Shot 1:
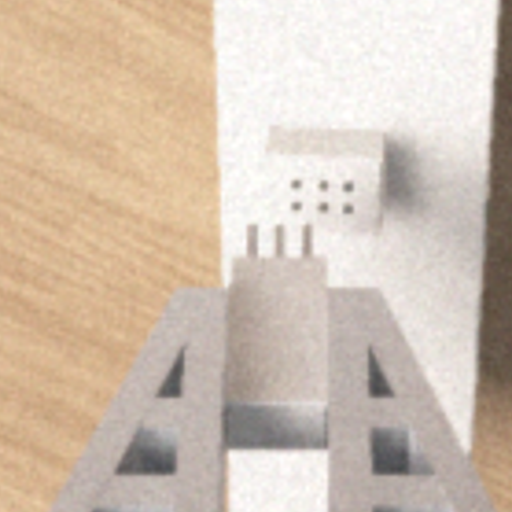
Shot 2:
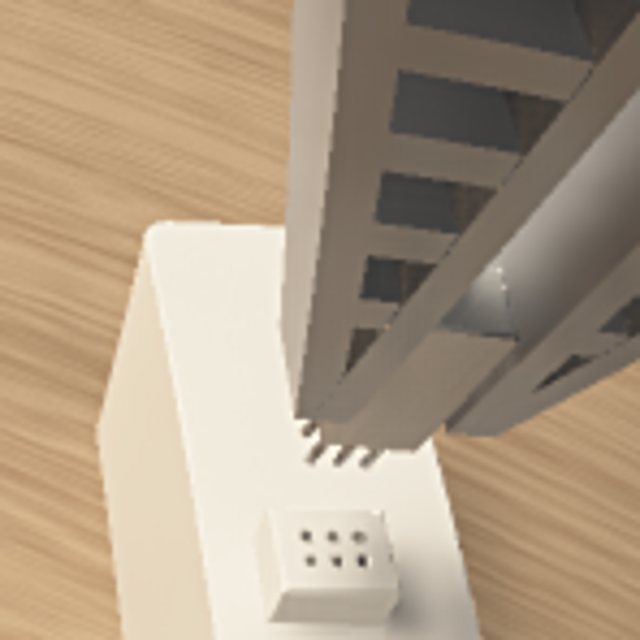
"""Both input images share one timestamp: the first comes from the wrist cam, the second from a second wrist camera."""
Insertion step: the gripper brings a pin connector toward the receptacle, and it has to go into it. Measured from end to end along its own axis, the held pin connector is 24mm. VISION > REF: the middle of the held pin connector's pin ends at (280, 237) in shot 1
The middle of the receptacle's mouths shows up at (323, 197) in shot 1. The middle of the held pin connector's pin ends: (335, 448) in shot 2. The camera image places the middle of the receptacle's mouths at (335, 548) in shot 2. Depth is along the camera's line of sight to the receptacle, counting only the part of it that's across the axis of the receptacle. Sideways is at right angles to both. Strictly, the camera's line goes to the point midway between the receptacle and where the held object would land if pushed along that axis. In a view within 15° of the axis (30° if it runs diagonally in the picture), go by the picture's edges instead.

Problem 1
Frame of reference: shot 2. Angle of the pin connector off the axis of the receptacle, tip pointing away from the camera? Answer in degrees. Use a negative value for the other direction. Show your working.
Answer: If it were straight, the pin connector would be seen about 40° from end-on
It's seen about 36° from end-on
Its back end leans 40 - 36 = 4° nearer to the camera, so its tip points further from the camera
=> +4
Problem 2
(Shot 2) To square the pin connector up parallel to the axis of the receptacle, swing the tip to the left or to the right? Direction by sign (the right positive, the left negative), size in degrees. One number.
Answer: +8
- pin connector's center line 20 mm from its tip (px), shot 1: (277, 391)
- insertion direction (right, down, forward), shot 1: [0.08, -0.58, 0.81]
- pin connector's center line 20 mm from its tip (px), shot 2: (435, 326)
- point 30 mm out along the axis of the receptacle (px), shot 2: (448, 337)
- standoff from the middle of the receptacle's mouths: 11.7 mm
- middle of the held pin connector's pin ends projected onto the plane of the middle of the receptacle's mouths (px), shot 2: (298, 523)
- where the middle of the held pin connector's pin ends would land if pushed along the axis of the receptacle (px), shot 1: (291, 173)
